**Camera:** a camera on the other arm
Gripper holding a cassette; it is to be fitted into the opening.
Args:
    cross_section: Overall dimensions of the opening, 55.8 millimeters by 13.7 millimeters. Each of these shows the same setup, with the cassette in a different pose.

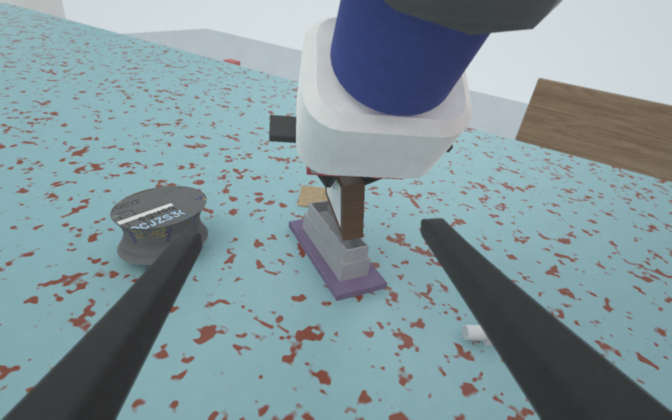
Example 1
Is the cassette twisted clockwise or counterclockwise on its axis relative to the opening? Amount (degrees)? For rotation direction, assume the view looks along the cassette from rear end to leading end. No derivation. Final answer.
Clockwise, 14°
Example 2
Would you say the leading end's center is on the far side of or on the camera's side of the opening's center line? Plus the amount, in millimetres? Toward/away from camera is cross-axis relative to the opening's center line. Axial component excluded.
Camera's side, 0.4 mm
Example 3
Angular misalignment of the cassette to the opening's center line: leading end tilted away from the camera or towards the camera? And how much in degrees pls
Away, 4°
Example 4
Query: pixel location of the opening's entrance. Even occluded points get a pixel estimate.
[336, 223]

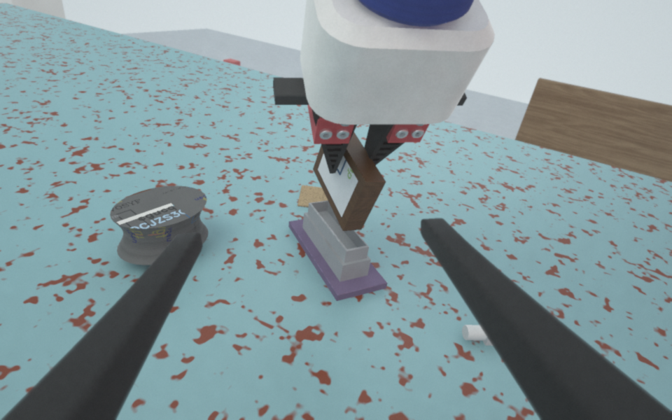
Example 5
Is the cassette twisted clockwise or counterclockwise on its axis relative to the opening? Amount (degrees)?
Clockwise, 2°
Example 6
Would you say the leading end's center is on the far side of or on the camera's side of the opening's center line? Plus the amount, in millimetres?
Camera's side, 7.8 mm
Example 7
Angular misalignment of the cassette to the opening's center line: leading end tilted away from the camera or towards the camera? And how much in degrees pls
Away, 10°
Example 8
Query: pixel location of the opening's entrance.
[336, 223]

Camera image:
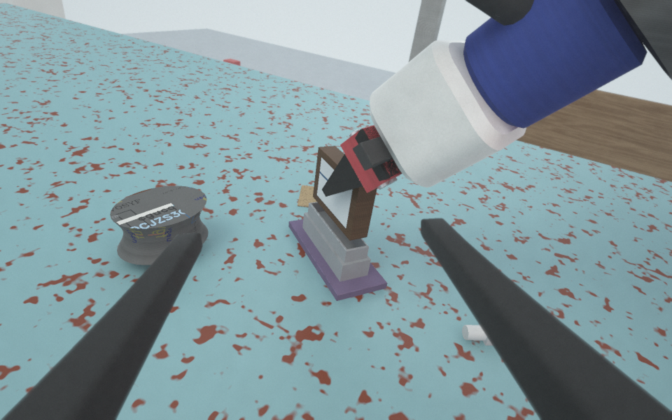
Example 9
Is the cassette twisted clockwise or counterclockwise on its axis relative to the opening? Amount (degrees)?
Counterclockwise, 1°
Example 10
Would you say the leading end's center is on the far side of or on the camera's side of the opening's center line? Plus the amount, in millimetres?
0.0 mm
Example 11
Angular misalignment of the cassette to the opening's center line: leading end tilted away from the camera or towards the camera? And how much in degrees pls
0°
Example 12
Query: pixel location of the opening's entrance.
[336, 223]

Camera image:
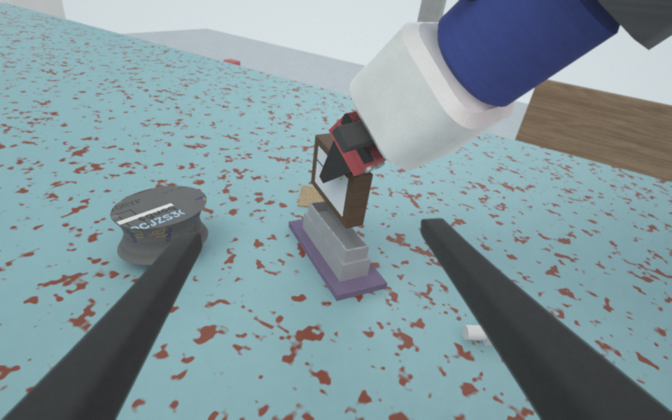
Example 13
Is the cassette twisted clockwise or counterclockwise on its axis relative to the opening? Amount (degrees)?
Counterclockwise, 1°
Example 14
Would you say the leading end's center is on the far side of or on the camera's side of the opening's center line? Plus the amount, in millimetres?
Far side, 9.4 mm
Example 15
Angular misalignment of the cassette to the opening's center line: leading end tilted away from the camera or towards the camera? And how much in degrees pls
Away, 5°
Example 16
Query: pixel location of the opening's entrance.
[336, 223]

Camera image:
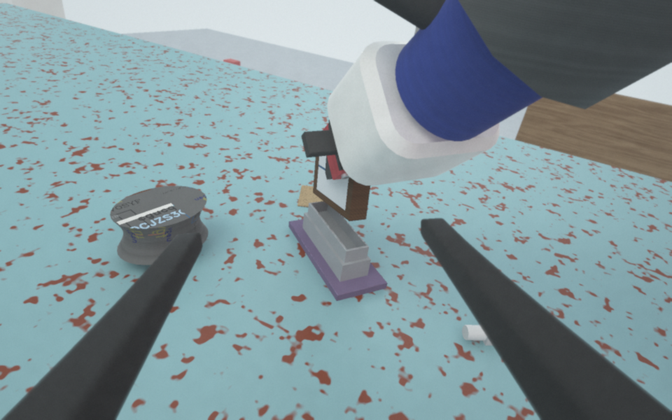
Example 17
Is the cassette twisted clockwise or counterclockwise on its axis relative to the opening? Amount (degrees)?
0°
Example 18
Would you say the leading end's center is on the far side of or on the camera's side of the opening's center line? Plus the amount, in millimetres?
Far side, 10.3 mm
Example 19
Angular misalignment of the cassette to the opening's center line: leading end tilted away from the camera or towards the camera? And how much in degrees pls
Towards, 10°
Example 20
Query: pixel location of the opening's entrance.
[336, 223]

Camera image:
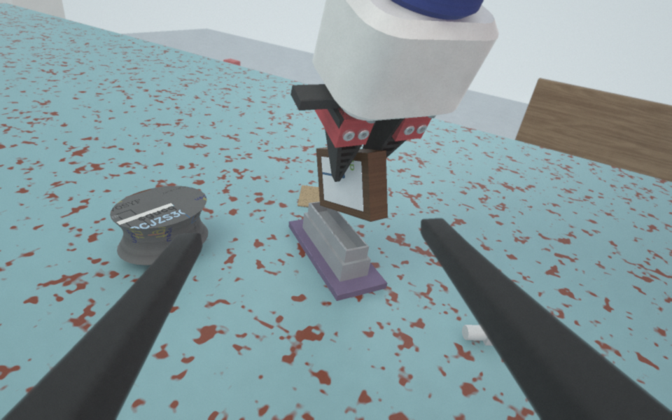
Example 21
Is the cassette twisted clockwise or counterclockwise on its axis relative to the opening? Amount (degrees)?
Counterclockwise, 6°
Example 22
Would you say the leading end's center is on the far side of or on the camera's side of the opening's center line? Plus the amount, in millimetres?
Camera's side, 13.3 mm
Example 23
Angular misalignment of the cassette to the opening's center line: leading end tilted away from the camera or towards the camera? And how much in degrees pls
Towards, 16°
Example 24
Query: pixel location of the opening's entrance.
[336, 223]

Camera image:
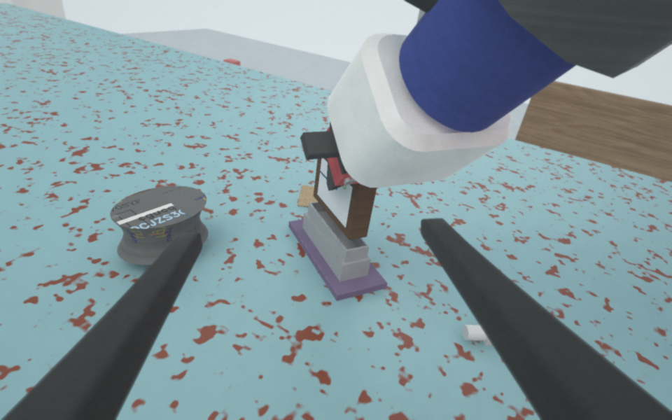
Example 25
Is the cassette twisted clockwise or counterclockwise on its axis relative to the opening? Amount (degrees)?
0°
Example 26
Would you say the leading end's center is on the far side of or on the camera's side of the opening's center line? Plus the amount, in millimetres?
0.0 mm
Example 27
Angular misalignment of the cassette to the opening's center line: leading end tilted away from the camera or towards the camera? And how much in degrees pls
0°
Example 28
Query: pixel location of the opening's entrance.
[336, 223]

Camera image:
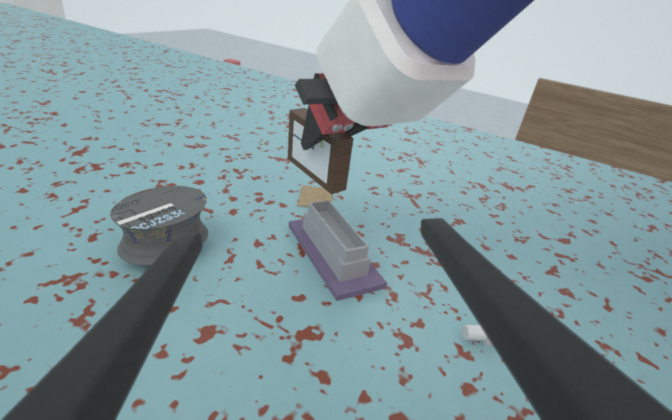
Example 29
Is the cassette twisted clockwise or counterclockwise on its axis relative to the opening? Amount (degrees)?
Counterclockwise, 11°
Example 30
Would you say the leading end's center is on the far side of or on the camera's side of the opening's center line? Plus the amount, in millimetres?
Far side, 28.3 mm
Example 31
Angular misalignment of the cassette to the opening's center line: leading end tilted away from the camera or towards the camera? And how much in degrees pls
Away, 3°
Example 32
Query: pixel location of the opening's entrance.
[336, 223]
